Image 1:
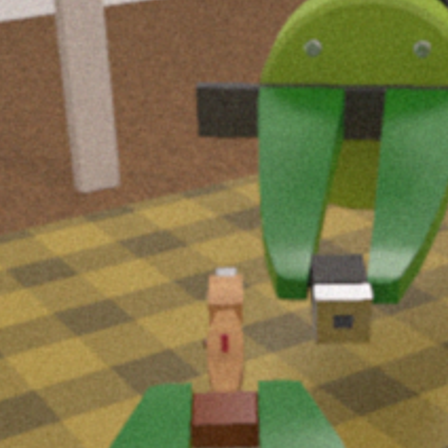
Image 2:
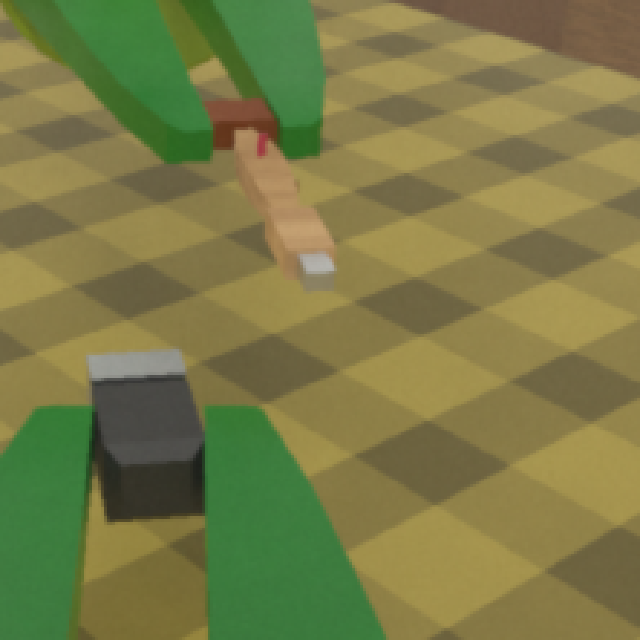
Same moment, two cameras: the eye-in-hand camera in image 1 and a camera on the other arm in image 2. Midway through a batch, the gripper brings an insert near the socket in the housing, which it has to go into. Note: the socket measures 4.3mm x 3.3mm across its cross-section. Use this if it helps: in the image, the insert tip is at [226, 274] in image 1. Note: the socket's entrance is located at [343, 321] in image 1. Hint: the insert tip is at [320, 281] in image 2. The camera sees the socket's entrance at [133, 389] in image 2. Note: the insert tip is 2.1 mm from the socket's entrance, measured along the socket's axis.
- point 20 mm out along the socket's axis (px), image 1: [350, 369]
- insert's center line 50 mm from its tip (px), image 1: [225, 397]
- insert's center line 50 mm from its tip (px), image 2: [245, 139]
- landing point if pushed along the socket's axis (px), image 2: [324, 288]
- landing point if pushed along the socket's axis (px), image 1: [226, 270]
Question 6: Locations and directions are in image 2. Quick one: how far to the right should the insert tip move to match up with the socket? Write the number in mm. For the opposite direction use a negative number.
-27
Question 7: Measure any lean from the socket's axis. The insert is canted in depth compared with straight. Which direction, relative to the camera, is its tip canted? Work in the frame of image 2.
Away from the camera
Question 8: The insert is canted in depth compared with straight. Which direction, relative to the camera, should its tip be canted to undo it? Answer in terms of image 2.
Toward the camera
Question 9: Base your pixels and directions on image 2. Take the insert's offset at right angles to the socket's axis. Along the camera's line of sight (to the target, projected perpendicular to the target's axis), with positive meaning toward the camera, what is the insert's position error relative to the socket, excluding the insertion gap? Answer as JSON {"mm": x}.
{"mm": 4}
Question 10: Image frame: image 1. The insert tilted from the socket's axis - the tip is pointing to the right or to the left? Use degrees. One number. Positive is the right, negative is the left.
-1
